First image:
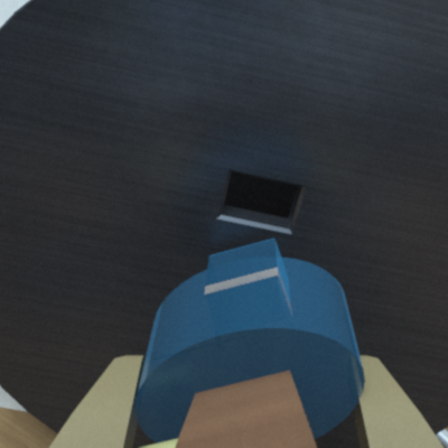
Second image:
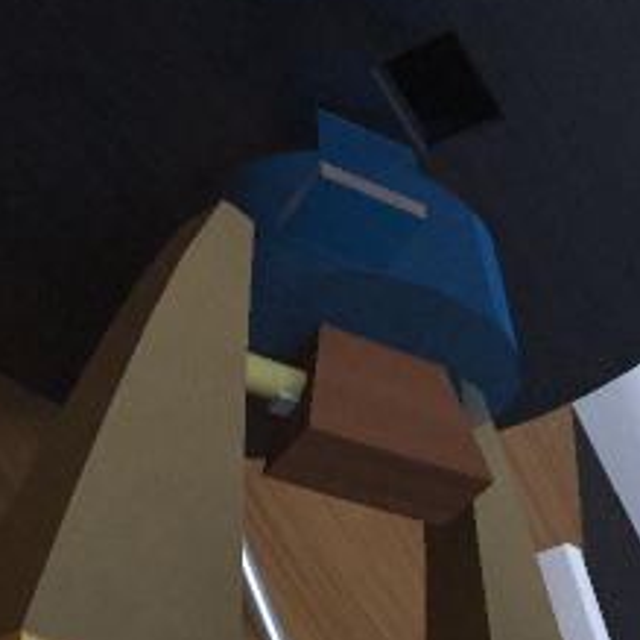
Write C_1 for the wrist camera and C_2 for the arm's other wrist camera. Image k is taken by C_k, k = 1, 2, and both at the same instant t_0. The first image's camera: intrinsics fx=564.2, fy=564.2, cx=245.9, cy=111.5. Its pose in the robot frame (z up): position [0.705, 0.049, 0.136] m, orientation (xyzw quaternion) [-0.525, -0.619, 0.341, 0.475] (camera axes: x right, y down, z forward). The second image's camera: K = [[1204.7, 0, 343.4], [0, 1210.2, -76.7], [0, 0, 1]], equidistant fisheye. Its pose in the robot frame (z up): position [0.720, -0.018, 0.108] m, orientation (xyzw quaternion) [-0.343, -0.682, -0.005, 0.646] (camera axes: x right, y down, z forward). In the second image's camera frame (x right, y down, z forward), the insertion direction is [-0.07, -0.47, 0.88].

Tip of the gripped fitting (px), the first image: (248, 264)
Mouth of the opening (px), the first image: (261, 202)
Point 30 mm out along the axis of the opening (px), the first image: (266, 303)
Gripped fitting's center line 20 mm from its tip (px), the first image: (248, 336)
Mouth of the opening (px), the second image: (438, 95)
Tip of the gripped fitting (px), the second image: (345, 154)
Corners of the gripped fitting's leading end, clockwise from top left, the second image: (317, 107), (410, 149), (371, 197), (280, 158)
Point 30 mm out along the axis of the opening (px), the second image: (480, 278)
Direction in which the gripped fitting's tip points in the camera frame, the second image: [-0.06, -0.47, 0.88]
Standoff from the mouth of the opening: 2.2 mm
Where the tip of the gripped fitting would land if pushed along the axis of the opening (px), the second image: (344, 142)
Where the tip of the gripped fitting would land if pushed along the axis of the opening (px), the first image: (248, 258)
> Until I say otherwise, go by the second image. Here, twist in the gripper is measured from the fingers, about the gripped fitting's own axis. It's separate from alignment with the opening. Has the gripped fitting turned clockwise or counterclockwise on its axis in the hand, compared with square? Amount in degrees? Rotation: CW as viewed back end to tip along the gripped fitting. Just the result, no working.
18 deg counterclockwise
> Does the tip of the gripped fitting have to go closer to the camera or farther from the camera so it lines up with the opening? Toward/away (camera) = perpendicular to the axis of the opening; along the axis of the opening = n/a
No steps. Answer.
Closer
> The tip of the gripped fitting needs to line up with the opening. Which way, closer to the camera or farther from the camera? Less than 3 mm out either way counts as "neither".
Closer
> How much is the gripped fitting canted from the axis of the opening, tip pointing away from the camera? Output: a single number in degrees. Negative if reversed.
0
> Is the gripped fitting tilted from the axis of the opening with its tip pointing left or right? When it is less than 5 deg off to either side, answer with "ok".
ok
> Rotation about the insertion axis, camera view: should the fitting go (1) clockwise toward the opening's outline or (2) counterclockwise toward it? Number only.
1
